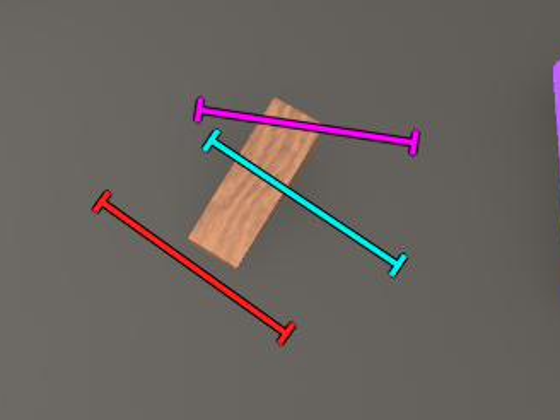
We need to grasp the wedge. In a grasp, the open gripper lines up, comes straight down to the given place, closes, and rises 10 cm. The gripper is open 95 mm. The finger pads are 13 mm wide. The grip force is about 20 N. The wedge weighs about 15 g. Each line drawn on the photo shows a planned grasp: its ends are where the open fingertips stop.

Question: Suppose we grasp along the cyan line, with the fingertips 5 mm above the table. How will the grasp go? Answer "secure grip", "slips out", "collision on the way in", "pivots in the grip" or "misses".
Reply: secure grip
